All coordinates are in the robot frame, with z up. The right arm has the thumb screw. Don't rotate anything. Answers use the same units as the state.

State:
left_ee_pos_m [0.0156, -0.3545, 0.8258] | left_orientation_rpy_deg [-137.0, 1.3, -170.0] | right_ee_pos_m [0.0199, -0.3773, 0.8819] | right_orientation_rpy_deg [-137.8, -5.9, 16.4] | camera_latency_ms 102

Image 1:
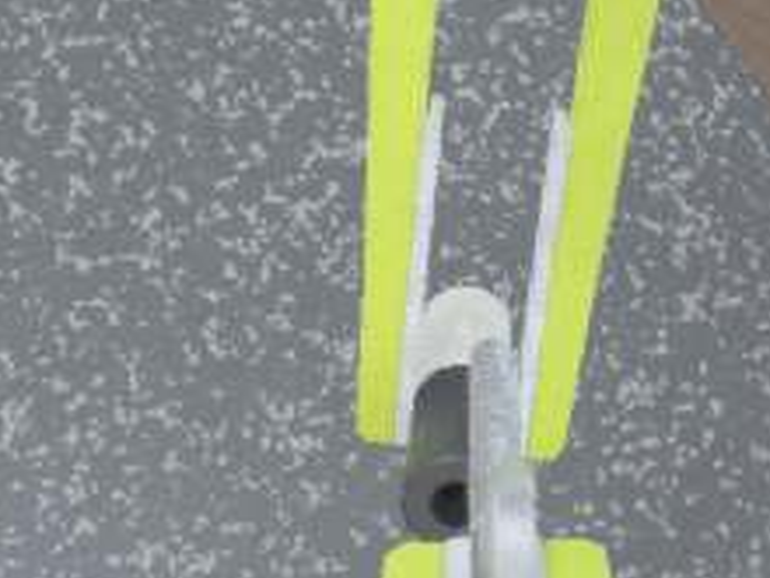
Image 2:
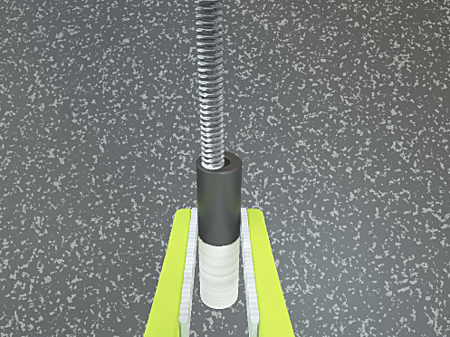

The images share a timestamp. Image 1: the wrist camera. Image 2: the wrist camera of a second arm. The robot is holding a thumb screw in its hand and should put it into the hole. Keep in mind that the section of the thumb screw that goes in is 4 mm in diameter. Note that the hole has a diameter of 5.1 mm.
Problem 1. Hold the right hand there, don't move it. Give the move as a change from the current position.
[0.0000, 0.0000, 0.0000]
